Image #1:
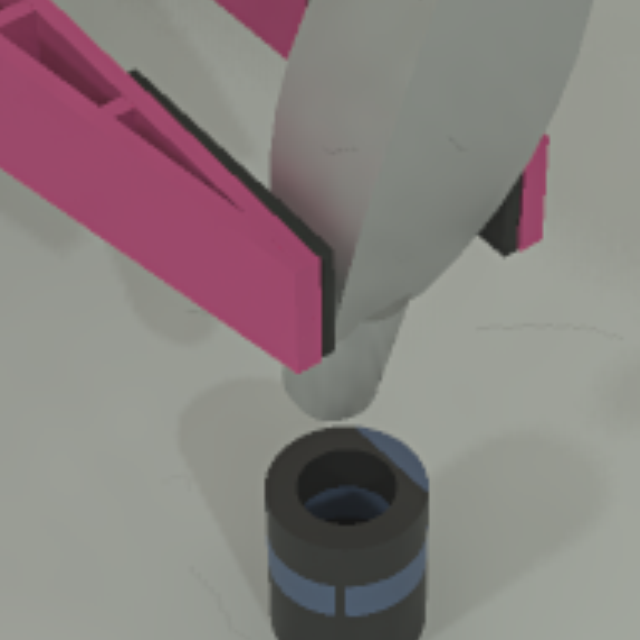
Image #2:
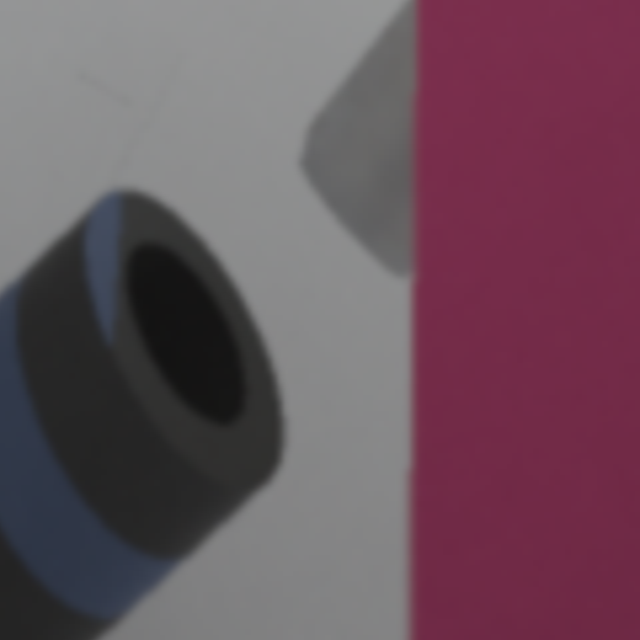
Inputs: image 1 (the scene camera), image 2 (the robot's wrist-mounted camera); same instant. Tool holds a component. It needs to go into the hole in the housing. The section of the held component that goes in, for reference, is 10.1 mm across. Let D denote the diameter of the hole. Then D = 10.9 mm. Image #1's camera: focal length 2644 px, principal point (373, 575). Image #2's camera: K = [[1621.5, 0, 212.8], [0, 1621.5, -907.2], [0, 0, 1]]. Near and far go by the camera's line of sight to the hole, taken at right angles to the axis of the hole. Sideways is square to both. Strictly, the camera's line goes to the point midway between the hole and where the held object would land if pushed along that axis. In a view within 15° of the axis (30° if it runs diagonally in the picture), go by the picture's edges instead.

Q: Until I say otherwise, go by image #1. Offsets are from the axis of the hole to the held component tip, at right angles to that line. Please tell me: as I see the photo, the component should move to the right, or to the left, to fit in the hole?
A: To the right

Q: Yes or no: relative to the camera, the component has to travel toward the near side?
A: Yes

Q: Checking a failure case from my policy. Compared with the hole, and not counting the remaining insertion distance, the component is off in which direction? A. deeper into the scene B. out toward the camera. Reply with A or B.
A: A

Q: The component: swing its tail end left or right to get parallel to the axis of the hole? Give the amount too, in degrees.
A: 10.2° left

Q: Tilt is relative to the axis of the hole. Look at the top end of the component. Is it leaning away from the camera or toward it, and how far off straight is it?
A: Toward the camera, 12.9 degrees

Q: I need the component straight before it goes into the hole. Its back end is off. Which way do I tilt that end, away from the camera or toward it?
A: Away from the camera.
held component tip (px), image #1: (327, 386)
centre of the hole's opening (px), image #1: (346, 486)
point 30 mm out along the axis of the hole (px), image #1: (344, 284)
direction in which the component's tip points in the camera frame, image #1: [-0.18, 0.44, 0.88]
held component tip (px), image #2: (350, 218)
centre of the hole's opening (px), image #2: (186, 329)
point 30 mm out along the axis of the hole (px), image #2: (531, 5)
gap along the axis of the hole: 0.014 m
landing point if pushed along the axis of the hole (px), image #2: (190, 368)
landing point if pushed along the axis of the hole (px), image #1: (329, 474)
